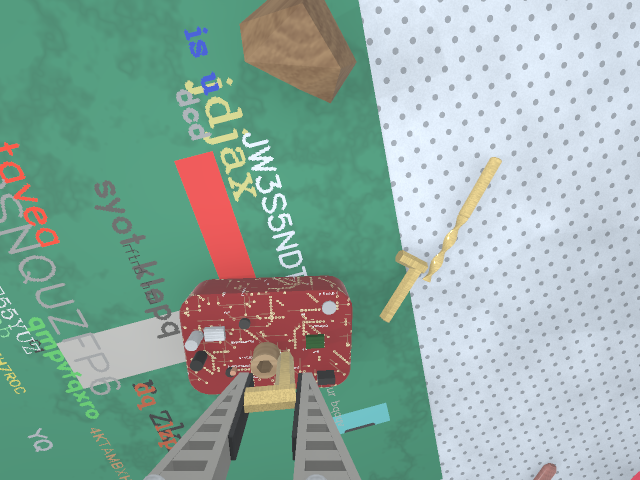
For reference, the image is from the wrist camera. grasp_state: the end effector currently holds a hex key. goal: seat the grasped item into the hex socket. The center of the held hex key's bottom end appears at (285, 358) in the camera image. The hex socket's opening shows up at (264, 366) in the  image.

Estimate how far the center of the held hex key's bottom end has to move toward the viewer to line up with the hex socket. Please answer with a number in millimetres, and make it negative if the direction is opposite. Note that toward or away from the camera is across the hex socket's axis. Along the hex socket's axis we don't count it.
-8.2
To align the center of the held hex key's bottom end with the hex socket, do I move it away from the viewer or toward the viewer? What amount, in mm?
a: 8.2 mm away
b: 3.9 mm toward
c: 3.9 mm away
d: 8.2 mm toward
a
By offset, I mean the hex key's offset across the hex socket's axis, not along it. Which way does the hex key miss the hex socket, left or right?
right
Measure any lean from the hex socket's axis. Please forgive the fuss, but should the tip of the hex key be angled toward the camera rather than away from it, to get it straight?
Yes
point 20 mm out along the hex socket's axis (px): (260, 397)
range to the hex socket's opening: 16.2 cm
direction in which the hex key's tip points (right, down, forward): [-0.11, 0.07, 0.99]
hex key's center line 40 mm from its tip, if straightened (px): (281, 431)
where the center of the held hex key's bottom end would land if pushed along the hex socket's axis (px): (285, 354)
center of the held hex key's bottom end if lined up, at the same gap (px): (264, 371)
